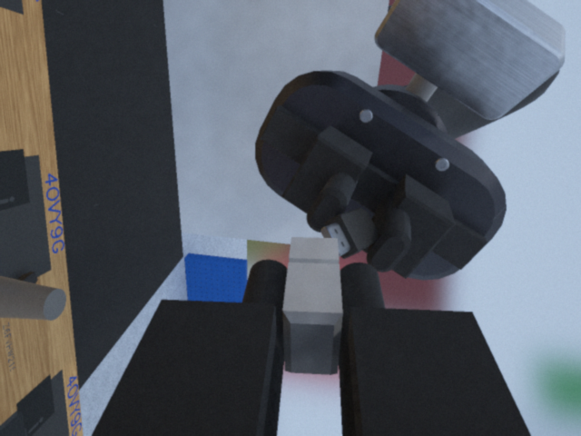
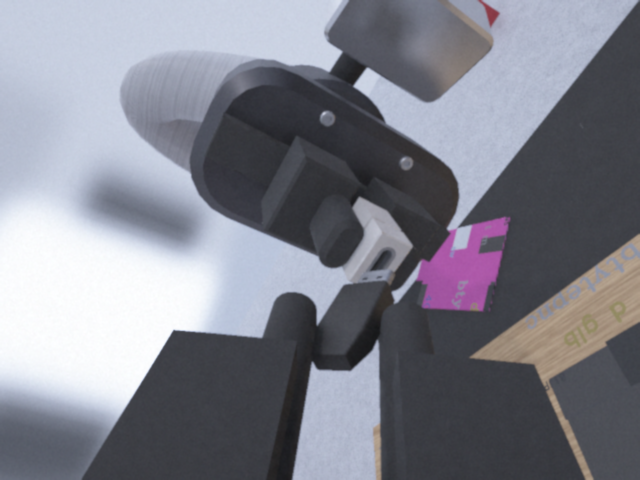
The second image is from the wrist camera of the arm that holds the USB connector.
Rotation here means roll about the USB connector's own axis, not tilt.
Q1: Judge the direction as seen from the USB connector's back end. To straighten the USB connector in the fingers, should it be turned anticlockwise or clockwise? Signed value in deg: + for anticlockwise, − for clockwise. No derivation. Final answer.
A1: -25

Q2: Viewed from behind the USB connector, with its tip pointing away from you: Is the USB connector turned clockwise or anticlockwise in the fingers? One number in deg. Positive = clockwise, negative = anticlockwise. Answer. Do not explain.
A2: -25

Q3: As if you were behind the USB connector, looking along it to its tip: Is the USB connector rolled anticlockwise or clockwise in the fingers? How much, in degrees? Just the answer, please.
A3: 25° anticlockwise
